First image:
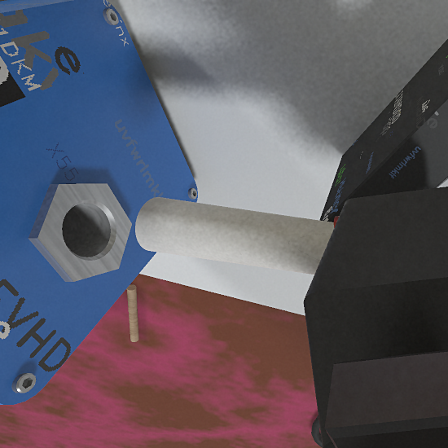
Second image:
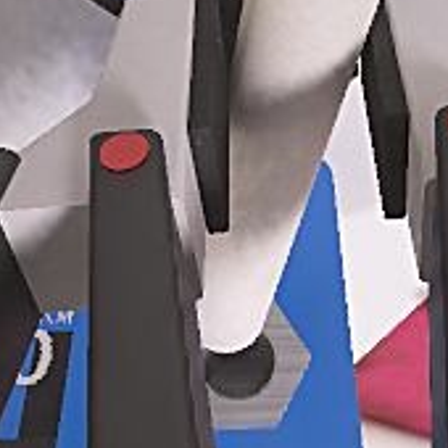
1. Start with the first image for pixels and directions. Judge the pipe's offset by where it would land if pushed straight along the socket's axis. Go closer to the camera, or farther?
Farther.
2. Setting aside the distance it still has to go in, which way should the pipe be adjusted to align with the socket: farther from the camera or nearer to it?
Farther
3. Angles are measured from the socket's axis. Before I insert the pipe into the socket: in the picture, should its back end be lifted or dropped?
Lifted
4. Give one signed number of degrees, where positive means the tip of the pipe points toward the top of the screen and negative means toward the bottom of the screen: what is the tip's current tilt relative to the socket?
9
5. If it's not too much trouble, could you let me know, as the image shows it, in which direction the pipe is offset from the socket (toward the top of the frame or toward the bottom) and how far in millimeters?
Toward the top of the frame, 1 mm
